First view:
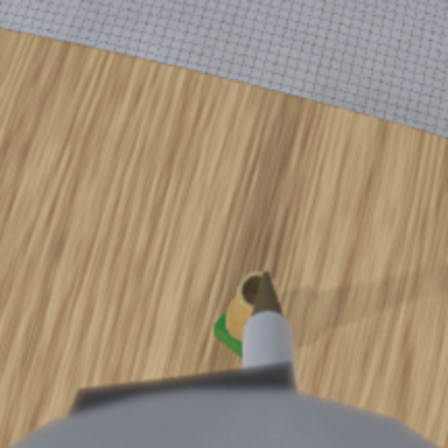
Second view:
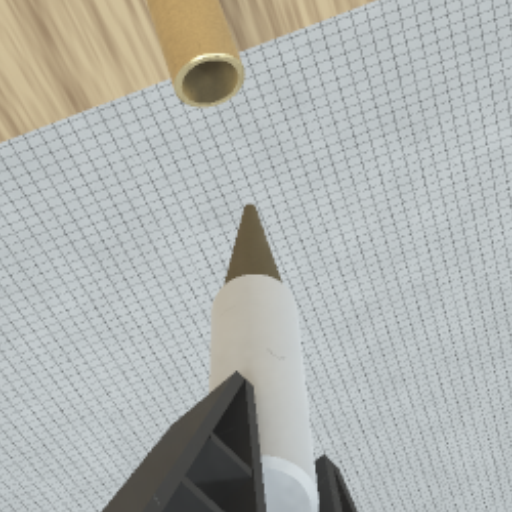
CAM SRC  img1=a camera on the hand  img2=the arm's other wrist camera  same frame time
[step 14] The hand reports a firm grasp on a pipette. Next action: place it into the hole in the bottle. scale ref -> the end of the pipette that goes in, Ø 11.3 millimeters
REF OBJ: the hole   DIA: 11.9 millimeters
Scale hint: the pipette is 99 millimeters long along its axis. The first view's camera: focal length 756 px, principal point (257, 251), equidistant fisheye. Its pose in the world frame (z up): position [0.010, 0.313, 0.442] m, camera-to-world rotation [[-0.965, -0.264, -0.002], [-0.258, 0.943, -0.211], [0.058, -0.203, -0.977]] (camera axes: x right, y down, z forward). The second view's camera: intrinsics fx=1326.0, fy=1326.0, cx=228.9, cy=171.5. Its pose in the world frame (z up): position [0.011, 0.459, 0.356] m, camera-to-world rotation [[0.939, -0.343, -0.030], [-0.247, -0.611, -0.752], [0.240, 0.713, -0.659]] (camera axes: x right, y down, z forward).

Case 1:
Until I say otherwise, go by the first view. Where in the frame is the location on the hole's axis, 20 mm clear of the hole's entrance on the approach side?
(260, 282)

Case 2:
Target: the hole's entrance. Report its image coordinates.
(257, 290)

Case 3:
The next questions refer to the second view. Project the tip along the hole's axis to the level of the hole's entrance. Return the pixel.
(207, 84)

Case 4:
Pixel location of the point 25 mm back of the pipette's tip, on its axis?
(252, 261)

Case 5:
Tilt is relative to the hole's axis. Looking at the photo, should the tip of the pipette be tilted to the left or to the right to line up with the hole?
To the left.

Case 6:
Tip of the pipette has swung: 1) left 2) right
2

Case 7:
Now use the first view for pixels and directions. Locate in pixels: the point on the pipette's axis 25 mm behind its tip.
(267, 304)

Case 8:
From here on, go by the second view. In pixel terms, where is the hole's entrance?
(210, 82)

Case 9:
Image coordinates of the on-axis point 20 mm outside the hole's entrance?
(233, 151)

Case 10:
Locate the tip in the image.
(250, 209)

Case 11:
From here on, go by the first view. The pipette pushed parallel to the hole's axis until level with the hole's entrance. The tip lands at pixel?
(259, 290)

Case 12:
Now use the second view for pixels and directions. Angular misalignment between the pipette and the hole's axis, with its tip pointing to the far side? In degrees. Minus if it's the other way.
30.6

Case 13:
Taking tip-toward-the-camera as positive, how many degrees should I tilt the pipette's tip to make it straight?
30.6 degrees

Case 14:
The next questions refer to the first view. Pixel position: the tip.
(266, 274)

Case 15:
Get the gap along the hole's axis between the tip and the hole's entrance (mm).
34.8
